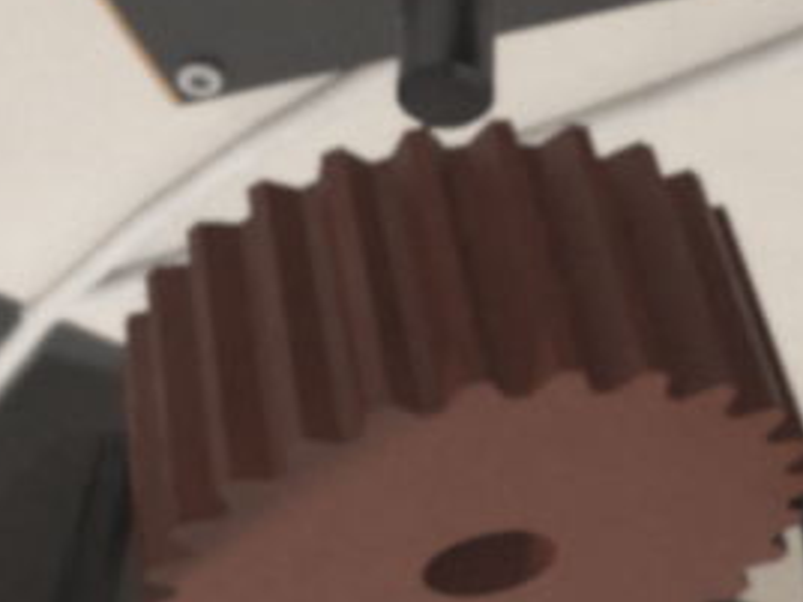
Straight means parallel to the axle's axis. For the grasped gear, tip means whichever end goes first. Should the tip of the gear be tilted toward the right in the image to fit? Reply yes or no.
yes
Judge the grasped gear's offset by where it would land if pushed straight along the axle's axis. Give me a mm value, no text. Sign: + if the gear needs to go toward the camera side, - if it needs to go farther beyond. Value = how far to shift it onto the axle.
-2
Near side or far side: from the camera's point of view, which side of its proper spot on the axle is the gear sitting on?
Near side
